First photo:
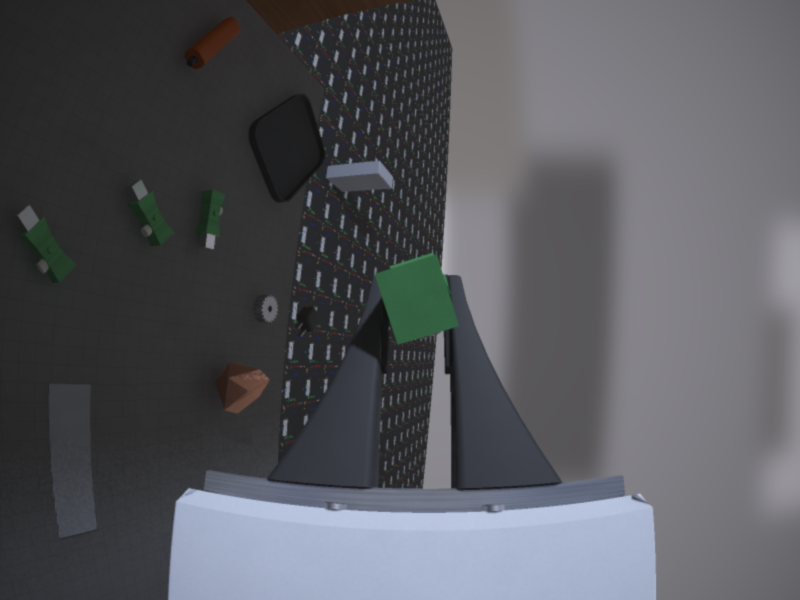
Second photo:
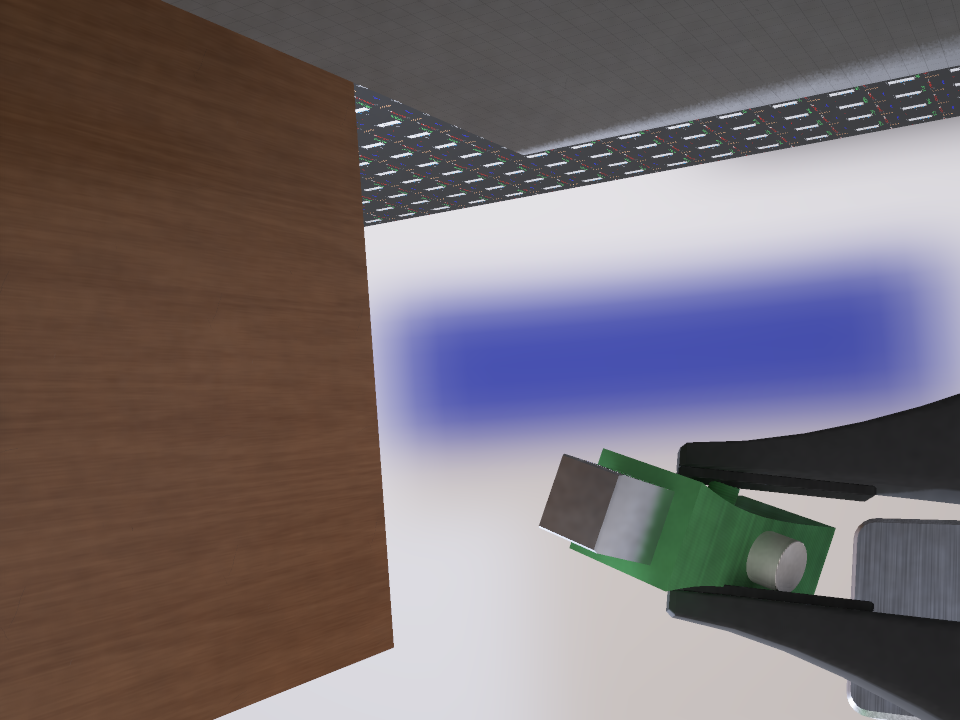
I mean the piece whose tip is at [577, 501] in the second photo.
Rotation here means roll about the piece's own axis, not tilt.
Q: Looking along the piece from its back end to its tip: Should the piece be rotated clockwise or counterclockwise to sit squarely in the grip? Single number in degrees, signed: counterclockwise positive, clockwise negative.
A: -18
